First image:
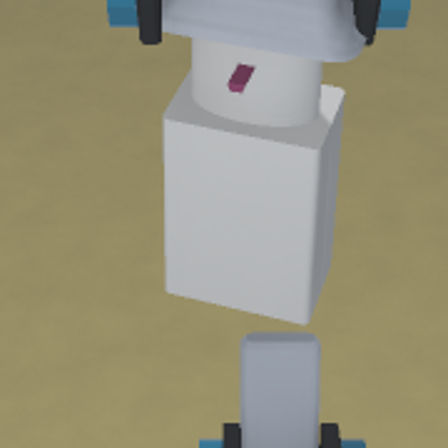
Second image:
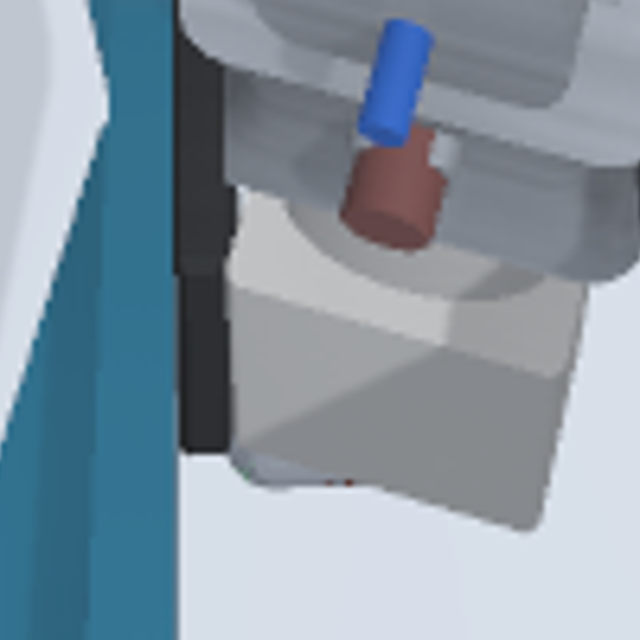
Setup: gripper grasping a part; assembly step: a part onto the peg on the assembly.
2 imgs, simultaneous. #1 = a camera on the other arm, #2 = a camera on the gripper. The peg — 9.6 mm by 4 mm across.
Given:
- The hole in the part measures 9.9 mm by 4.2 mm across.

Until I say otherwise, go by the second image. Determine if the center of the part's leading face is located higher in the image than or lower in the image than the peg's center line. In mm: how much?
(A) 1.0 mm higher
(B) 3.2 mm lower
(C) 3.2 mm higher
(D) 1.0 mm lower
C
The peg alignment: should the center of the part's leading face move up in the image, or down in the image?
Down
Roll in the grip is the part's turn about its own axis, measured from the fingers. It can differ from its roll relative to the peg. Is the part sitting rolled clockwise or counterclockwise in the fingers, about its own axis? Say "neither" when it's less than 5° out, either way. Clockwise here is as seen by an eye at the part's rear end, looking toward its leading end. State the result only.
Clockwise
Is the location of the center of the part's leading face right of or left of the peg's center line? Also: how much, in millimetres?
3.9 mm right
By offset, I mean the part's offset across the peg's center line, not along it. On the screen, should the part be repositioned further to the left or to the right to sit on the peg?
It should be repositioned further to the left.
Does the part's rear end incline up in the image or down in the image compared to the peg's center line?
Up
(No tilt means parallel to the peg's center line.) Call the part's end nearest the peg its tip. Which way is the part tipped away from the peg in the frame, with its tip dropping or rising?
dropping
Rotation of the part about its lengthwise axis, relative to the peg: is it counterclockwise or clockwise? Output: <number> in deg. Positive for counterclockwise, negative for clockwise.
-18
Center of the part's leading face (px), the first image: (249, 277)
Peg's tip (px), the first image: (280, 337)
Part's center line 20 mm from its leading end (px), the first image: (253, 140)
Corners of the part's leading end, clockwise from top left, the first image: (195, 231), (332, 261), (308, 327), (163, 293)
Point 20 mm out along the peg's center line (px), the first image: (283, 179)
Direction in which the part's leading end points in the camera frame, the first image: [0.00, 0.83, 0.56]
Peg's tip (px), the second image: (334, 445)
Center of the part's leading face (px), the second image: (408, 390)
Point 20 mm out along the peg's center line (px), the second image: (346, 461)
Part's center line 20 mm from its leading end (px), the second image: (416, 256)
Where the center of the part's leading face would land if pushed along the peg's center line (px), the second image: (400, 385)
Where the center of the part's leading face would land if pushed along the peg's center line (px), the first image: (248, 348)
